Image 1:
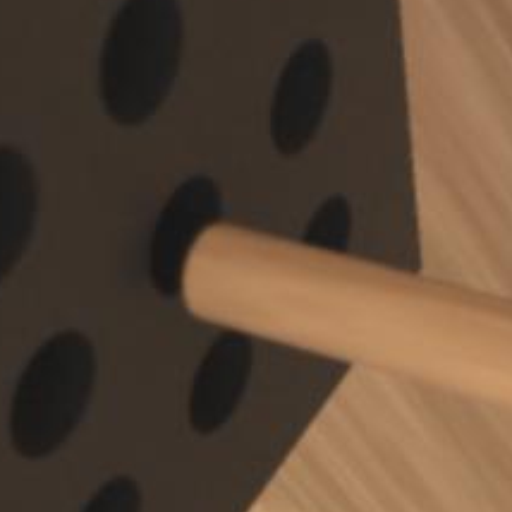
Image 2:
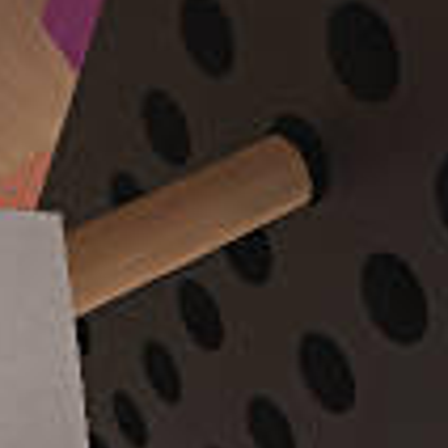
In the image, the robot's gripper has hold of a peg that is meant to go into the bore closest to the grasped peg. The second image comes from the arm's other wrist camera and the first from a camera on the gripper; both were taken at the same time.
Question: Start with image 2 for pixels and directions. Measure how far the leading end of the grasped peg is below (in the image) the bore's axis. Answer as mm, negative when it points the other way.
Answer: 0.6
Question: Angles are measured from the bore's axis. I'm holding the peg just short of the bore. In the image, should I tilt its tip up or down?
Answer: Down
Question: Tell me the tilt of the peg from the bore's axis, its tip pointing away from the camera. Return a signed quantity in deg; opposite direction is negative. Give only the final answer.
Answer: -7
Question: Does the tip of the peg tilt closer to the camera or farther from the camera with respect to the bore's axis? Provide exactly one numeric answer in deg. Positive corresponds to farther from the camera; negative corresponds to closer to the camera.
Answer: -7
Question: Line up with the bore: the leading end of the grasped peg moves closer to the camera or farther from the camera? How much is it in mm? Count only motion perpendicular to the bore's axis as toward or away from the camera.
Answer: farther, 1.7 mm
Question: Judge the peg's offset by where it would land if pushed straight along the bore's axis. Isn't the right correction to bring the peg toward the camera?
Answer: No
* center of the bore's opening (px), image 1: [186, 236]
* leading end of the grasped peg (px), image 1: [214, 271]
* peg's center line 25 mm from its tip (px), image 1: [495, 350]
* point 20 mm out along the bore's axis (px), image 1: [409, 318]
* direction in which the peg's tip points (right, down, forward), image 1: [-0.86, -0.27, 0.43]
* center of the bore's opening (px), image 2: [298, 159]
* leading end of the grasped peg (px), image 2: [287, 170]
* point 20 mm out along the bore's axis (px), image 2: [146, 220]
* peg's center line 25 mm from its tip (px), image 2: [82, 269]
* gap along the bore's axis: 3.1 mm
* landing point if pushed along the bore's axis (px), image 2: [309, 161]
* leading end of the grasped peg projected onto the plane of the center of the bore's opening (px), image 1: [180, 258]
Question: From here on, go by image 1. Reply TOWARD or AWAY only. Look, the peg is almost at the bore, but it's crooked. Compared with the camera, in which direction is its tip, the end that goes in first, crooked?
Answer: AWAY
